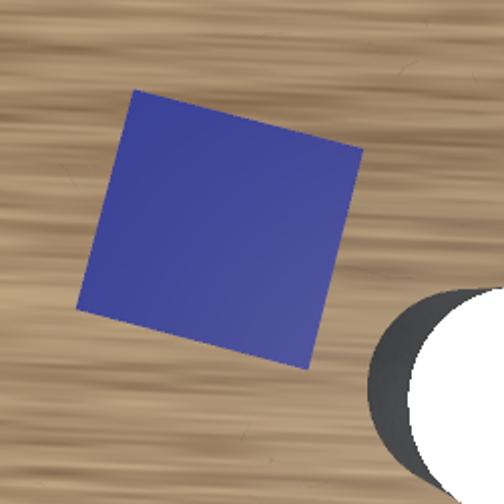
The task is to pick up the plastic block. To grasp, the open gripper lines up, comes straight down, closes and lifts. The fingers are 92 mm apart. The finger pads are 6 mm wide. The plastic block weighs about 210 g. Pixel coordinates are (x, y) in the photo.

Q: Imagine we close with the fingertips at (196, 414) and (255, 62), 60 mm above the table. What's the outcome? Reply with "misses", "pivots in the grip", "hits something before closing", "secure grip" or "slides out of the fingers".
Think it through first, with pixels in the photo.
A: Way in: clear.
The fingers overlap it by 8 mm from their tips.
Width at the pads: 56 mm
Once gripped, the pads press on it about 5° from head-on.
Weight: about 210 g
Center of mass: (208, 239), 3 mm horizontally from the middle of where it's gripped
The pads can hold that.
Answer: secure grip
